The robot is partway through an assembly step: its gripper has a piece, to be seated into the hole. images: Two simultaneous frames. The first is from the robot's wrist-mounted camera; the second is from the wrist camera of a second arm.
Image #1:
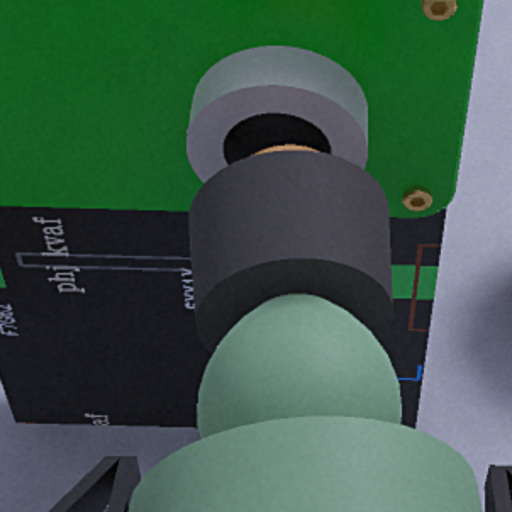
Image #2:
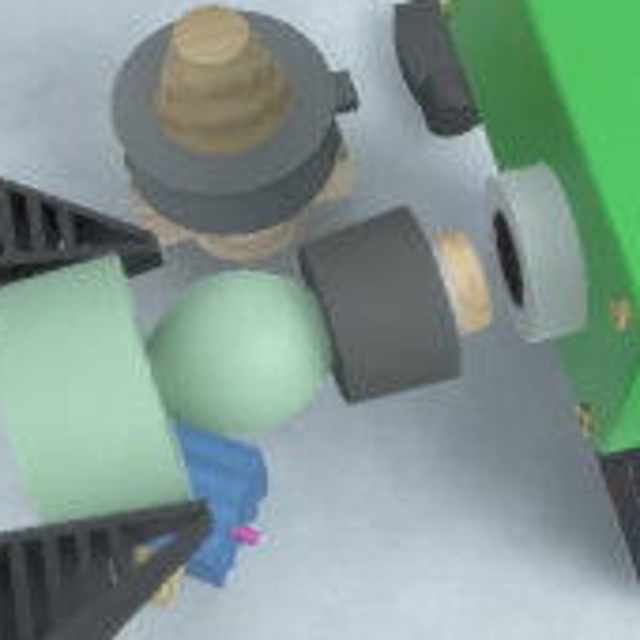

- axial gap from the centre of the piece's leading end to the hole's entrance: 5.4 mm
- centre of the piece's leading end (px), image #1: [287, 182]
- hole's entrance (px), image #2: [508, 259]
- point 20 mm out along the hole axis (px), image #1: [266, 277]
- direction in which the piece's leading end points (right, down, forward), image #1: [-0.09, -0.70, 0.71]

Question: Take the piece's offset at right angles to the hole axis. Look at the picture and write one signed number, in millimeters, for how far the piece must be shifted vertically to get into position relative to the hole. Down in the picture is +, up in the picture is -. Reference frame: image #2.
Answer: -1.3 mm

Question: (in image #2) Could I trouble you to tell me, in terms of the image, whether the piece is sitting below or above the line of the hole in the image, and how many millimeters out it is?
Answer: Below, 1.3 mm
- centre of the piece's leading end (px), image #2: [473, 277]
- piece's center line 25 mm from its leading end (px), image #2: [292, 335]

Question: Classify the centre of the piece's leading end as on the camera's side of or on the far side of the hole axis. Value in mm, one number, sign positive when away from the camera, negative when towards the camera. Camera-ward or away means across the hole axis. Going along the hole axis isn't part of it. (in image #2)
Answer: -1.0
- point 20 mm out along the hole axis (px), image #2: [363, 292]
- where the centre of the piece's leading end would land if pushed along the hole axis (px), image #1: [289, 150]
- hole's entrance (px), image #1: [277, 152]
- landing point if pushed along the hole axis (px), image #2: [512, 268]

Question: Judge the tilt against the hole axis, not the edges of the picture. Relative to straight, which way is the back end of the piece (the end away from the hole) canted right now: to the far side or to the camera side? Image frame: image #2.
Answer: Camera side

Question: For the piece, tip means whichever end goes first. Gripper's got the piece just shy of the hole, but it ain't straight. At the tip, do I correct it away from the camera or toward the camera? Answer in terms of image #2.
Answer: Toward
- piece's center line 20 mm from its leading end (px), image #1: [294, 314]
